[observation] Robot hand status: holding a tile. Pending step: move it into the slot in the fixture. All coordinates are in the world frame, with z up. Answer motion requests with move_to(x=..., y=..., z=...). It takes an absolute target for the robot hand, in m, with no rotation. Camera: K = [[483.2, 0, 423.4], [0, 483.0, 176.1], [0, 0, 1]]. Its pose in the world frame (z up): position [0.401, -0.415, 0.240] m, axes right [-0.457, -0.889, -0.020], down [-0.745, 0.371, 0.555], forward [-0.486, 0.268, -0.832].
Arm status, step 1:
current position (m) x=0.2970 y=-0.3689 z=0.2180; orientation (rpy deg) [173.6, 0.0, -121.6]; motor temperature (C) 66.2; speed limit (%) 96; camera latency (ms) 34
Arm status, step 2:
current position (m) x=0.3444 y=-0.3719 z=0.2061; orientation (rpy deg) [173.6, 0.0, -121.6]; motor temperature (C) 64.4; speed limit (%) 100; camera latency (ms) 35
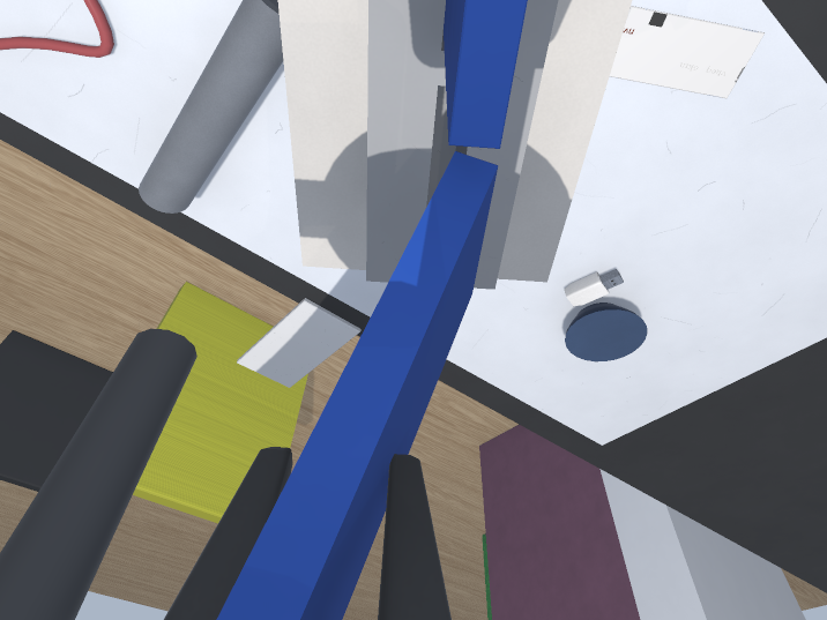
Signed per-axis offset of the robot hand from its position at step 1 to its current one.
x=0.0474 y=-0.0030 z=-0.0119
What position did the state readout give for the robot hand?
x=0.3444 y=-0.3719 z=0.2061
